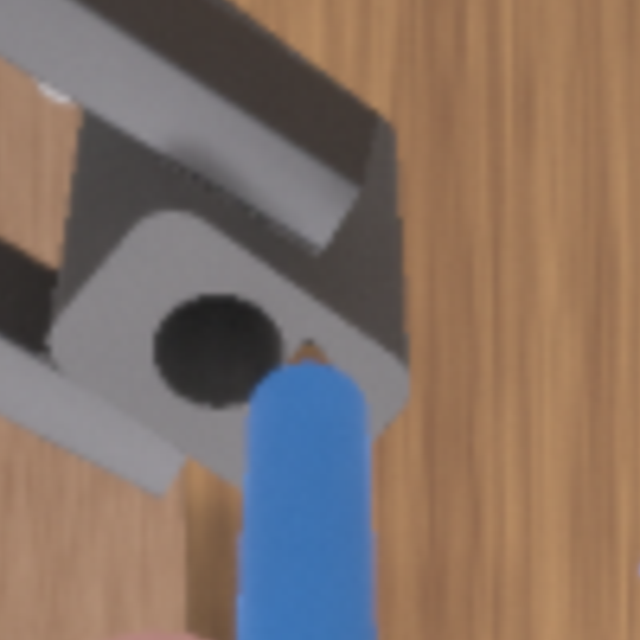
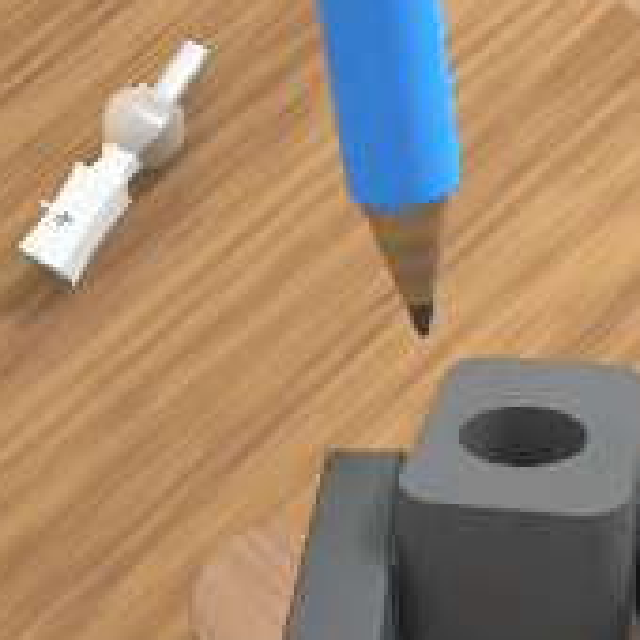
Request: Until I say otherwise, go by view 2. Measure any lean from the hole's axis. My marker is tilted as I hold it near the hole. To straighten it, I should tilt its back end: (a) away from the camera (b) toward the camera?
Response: a
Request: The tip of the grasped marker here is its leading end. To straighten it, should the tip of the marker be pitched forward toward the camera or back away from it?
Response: The tip should be pitched forward toward the camera.
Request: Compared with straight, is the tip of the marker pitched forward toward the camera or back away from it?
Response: The tip is pitched back away from the camera.
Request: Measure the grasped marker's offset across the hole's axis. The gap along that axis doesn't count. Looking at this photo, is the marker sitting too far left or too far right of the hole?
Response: It's sitting too far left.
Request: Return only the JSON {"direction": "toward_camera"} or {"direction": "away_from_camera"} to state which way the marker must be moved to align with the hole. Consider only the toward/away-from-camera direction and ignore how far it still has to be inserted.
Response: {"direction": "toward_camera"}
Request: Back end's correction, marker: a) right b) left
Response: a
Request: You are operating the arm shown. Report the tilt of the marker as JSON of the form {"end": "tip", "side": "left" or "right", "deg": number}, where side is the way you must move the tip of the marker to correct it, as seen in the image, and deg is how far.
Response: {"end": "tip", "side": "left", "deg": 6}
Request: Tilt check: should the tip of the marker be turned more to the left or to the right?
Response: left
